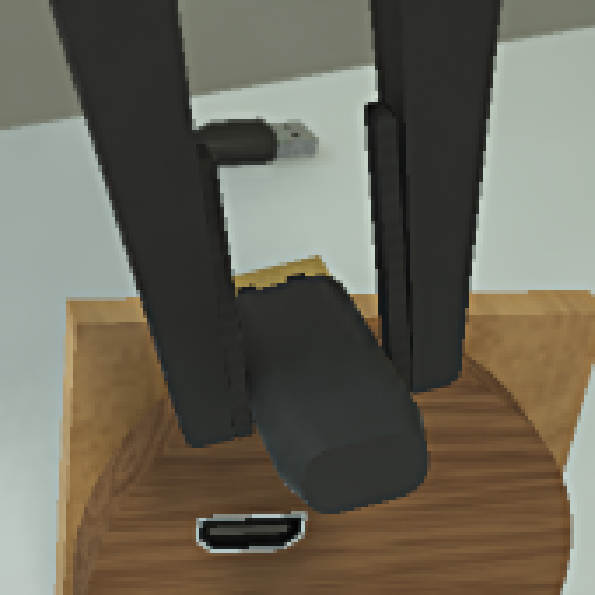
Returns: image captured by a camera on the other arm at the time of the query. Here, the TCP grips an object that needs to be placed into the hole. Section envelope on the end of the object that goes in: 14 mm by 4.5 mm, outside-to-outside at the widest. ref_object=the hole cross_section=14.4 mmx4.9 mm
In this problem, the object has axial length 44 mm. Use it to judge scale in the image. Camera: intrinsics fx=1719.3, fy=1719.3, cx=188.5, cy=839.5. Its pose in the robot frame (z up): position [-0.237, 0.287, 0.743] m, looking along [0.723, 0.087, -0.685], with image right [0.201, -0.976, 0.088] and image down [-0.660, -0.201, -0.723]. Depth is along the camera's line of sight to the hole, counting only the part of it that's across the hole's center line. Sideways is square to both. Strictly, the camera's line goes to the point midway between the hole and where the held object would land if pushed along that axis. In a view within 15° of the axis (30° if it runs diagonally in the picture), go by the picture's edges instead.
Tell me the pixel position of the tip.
(264, 285)
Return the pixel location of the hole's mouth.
(250, 533)
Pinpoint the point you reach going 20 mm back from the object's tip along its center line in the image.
(305, 362)
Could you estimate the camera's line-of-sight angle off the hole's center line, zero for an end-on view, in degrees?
37 deg
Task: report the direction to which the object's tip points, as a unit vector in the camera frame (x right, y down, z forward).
[-0.20, -0.67, 0.72]
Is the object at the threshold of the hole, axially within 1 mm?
No
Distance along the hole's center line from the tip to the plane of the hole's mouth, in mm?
3.3 mm
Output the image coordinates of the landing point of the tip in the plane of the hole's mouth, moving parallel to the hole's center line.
(257, 273)
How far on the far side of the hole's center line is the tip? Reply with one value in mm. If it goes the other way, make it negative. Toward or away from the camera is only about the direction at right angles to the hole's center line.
-34.9
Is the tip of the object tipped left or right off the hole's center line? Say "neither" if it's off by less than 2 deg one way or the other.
neither
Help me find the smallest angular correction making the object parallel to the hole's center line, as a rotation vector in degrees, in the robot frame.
[1, -1, 1]
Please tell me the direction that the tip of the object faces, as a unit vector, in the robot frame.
[0.92, 0.39, -0.03]
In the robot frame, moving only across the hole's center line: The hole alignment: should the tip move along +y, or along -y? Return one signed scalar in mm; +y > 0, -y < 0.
-3.2
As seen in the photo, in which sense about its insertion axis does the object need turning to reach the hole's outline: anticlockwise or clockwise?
clockwise
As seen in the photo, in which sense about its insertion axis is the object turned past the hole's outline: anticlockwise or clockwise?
anticlockwise
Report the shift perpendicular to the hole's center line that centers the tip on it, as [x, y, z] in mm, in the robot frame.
[1.4, -3.2, -37.9]
